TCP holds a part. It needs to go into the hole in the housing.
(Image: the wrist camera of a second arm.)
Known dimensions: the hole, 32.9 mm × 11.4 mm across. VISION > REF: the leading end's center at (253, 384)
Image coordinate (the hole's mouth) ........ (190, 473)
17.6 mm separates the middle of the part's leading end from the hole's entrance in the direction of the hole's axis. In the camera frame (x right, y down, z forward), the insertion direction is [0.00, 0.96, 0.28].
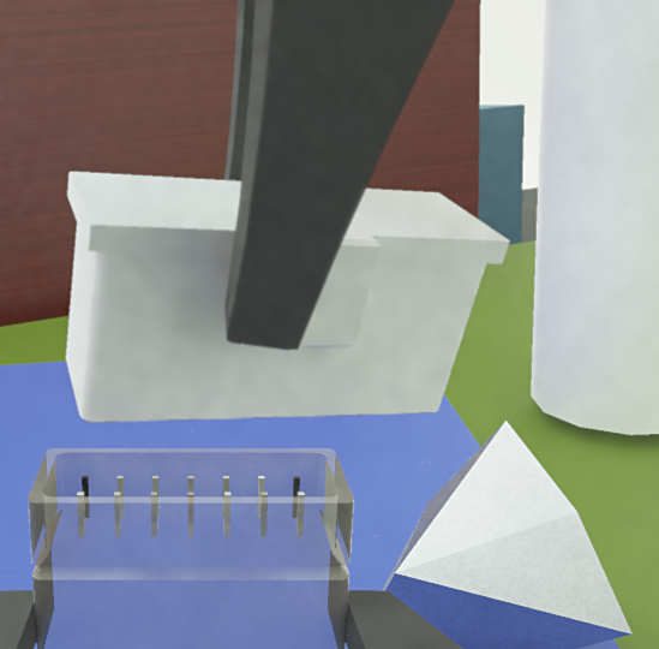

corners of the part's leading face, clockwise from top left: (64, 355), (387, 353), (442, 414), (81, 425)
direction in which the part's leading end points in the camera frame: [-0.14, 0.88, 0.45]
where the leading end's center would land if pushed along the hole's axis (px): (249, 558)
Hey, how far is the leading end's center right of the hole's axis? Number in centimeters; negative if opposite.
0.62
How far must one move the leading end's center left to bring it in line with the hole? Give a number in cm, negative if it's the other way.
0.62
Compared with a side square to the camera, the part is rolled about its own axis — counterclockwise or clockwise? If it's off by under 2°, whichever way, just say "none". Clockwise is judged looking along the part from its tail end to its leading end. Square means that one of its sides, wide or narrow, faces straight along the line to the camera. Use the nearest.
counterclockwise
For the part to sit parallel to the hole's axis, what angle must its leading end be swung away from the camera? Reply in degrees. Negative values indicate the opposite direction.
-11
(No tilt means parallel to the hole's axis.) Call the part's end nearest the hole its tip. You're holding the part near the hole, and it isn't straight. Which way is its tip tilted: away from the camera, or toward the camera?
away
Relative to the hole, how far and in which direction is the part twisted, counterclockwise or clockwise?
It's twisted 15° counterclockwise.
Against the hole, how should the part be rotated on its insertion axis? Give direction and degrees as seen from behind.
Clockwise 15°
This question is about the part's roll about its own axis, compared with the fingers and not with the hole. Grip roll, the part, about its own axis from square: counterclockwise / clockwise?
counterclockwise
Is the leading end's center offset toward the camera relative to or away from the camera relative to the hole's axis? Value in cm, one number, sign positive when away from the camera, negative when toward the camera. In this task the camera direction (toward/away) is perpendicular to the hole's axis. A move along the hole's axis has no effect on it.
-1.78
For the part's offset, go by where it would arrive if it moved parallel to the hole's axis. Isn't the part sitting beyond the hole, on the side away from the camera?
No
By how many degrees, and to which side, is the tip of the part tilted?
8° to the left
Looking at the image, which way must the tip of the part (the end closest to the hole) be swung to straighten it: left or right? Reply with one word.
right
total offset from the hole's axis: 1.89 cm
